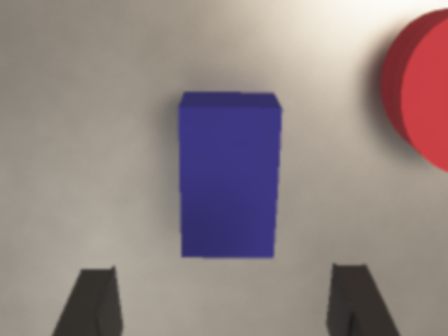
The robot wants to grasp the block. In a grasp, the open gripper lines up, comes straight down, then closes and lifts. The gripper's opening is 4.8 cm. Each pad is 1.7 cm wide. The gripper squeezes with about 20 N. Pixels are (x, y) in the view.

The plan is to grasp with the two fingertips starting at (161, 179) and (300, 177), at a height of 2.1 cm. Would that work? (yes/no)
yes
